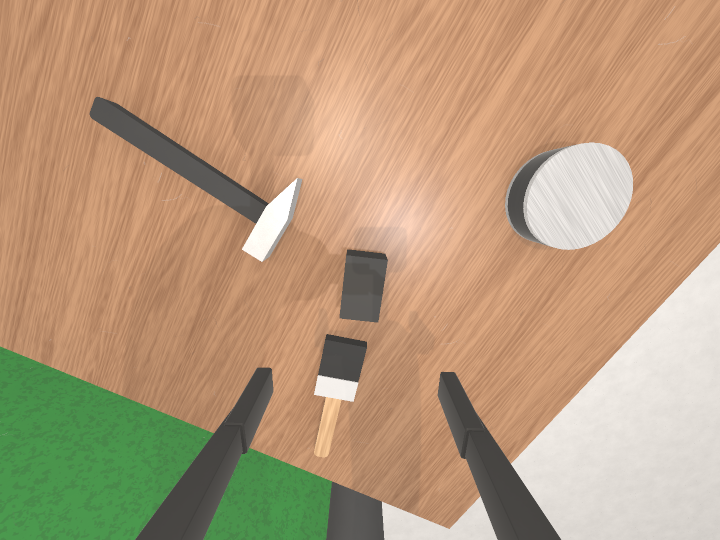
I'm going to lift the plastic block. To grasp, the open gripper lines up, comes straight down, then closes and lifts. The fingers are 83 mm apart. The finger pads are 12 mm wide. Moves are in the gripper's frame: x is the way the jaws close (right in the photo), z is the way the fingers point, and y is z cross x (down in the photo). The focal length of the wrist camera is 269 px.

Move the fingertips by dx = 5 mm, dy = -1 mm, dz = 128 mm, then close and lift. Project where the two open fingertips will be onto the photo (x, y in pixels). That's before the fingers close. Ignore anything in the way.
[319, 288] and [406, 291]

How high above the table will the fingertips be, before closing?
22 mm

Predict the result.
It's held firmly, and lifts cleanly.

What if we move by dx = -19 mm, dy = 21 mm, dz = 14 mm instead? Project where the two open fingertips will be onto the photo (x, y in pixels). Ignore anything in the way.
[249, 393] and [394, 396]

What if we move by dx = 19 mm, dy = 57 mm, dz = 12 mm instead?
[317, 447] and [454, 450]

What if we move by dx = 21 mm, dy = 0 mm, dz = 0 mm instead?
[315, 381] and [480, 384]

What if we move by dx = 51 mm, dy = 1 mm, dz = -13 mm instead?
[377, 403] and [558, 407]
